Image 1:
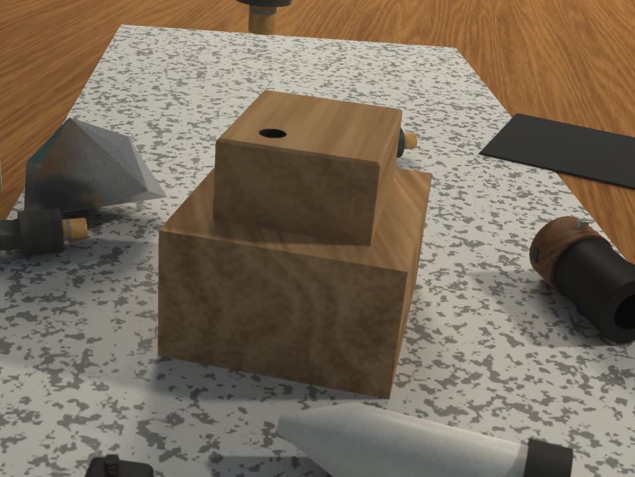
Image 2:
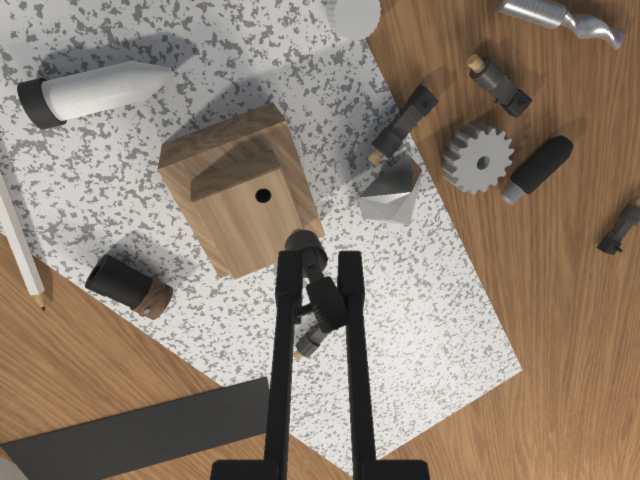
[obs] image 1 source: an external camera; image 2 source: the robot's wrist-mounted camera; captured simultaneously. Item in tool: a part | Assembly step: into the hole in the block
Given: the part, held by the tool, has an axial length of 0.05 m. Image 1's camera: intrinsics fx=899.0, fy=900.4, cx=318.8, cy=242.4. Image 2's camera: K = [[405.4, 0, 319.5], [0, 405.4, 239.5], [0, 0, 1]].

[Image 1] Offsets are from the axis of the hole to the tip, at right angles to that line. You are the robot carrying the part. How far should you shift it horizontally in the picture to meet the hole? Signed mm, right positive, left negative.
+4 mm
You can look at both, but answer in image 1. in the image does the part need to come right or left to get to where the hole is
right
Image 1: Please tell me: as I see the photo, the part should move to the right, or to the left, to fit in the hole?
To the right
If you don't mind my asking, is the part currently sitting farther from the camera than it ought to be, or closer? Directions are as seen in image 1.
farther
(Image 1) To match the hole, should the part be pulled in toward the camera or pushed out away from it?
Pulled in
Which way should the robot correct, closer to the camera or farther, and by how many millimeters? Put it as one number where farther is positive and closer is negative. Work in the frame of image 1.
-13 mm
